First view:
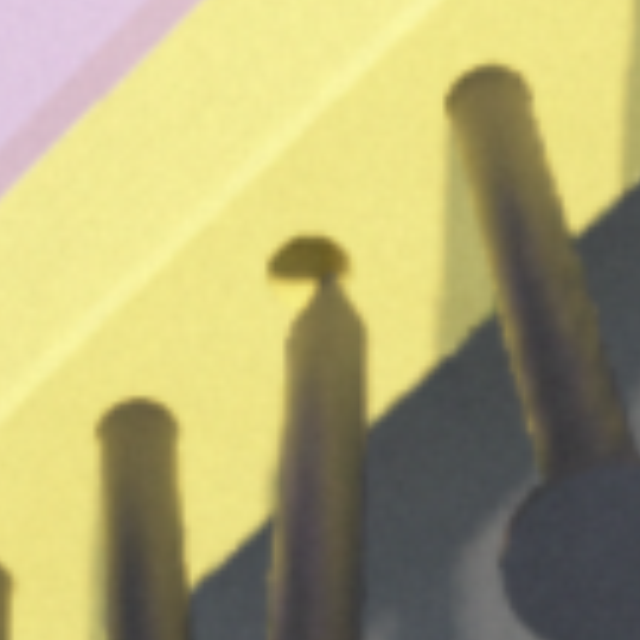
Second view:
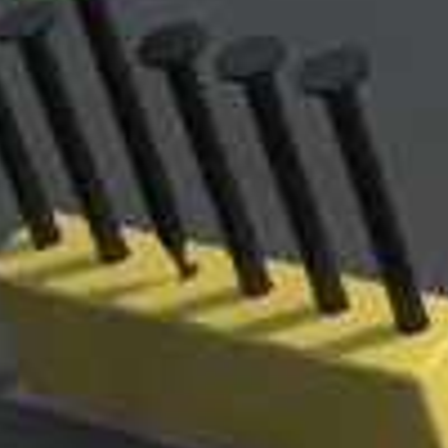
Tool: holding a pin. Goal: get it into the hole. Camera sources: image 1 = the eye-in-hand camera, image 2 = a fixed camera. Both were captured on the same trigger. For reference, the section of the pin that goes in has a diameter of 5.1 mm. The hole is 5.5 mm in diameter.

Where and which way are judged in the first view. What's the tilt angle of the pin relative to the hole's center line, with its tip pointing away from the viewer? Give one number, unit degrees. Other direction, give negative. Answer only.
1.1
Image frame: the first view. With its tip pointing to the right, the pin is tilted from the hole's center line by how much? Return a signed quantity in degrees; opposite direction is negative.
5.9
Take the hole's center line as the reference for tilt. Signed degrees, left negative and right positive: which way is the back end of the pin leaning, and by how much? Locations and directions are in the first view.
-5.9°
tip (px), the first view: (330, 276)
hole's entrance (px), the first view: (309, 271)
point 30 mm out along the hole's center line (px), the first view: (352, 546)
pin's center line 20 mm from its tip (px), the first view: (323, 451)
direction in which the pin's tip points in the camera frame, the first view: [0.01, -0.46, 0.89]
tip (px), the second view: (184, 271)
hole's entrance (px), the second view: (184, 271)
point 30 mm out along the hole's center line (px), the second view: (131, 126)
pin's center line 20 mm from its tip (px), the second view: (149, 169)
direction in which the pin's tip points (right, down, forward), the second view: [0.31, 0.85, 0.42]
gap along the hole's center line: 0.9 mm
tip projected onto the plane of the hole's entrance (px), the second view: (186, 275)
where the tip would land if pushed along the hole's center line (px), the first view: (329, 269)
